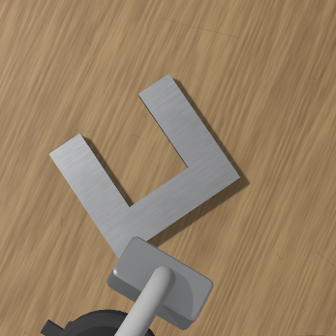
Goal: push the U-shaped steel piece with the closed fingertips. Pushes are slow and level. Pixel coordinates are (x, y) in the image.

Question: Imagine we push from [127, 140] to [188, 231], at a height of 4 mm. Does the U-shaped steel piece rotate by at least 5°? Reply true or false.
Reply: false
